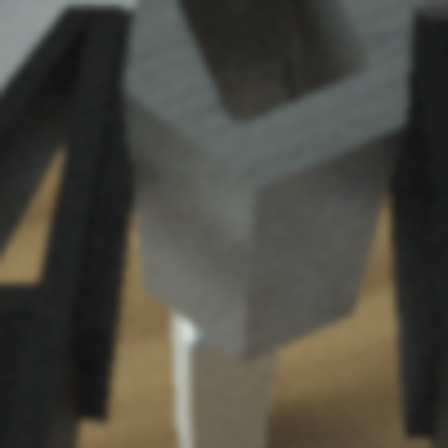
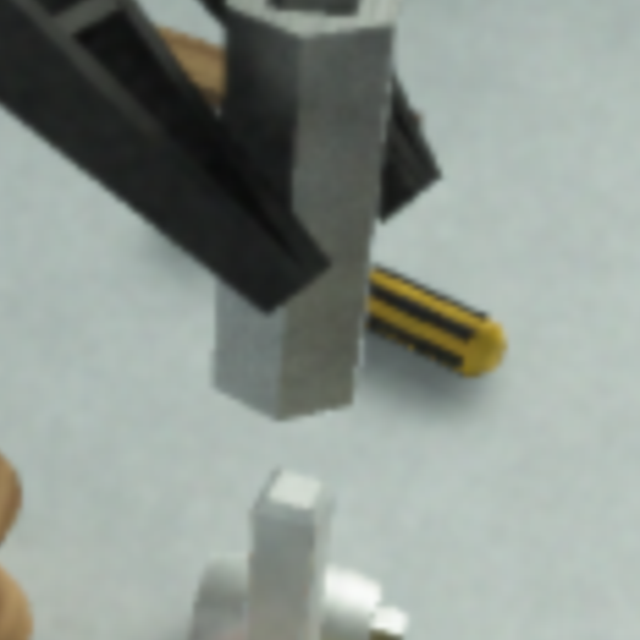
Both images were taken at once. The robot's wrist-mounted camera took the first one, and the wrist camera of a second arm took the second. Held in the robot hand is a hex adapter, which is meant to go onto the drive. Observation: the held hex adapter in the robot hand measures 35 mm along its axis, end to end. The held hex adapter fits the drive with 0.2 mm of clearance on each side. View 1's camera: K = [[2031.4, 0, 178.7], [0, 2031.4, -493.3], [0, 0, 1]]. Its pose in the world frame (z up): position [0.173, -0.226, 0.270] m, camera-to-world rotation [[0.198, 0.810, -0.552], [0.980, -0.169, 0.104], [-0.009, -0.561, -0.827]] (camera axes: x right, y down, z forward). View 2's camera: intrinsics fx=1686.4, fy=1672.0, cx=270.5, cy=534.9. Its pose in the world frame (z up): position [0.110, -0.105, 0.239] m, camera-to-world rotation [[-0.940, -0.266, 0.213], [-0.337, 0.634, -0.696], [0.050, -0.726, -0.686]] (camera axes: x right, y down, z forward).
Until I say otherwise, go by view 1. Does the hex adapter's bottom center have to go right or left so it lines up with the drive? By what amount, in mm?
left, 1.5 mm

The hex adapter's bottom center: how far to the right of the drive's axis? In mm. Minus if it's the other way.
1.5

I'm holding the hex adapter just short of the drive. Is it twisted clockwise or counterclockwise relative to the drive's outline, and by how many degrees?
Counterclockwise, 11 degrees.

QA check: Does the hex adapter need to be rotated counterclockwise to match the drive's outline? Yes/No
No

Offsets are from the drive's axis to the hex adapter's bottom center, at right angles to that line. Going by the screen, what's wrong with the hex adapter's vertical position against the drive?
It's low

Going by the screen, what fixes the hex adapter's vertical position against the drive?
Bring it higher

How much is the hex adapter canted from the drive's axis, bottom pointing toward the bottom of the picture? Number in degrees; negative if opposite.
0
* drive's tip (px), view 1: [225, 285]
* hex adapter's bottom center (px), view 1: [254, 239]
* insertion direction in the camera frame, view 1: [0.01, 0.56, 0.83]
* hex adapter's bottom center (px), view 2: [287, 374]
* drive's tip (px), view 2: [294, 489]
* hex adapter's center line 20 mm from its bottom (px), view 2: [302, 176]
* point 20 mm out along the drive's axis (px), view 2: [308, 316]
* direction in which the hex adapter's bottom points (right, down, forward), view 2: [-0.05, 0.73, 0.69]
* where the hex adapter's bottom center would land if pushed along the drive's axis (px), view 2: [279, 495]
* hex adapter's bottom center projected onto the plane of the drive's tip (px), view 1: [249, 298]
